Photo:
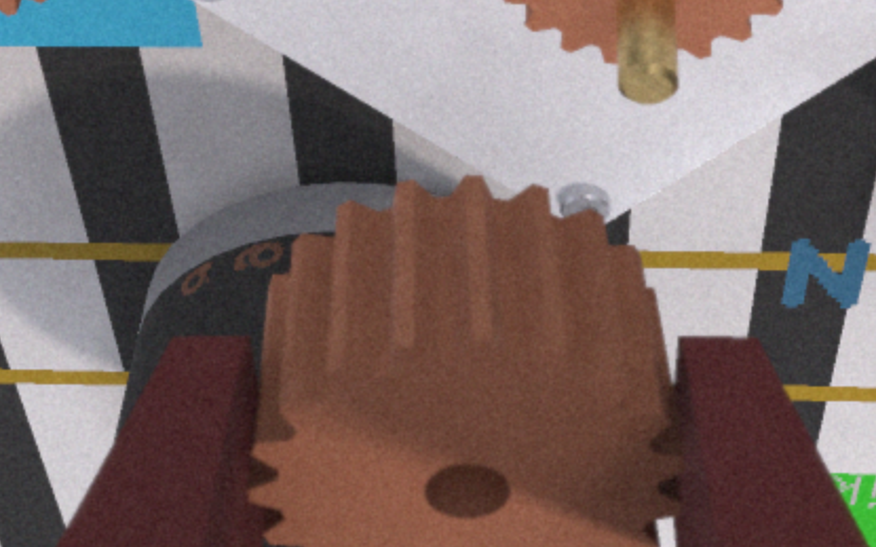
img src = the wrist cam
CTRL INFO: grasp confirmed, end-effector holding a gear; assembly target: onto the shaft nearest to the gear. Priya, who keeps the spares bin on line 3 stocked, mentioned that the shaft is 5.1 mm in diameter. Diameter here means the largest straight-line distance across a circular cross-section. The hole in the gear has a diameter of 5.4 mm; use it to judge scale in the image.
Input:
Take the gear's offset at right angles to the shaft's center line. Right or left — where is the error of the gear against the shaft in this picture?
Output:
Left
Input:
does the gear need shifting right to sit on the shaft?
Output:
yes
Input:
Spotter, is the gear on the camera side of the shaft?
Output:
Yes
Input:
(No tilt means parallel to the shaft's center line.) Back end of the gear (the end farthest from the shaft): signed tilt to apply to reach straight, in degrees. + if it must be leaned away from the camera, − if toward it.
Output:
9.0°
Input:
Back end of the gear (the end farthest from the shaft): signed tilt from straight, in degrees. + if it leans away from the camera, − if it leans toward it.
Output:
-9.0°
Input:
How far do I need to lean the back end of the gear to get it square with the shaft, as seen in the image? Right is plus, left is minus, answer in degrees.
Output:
-5.9°
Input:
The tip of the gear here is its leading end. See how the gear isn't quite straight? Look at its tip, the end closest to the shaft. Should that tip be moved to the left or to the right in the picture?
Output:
Right
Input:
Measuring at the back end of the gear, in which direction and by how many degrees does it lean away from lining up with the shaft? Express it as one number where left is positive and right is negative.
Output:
-5.9°
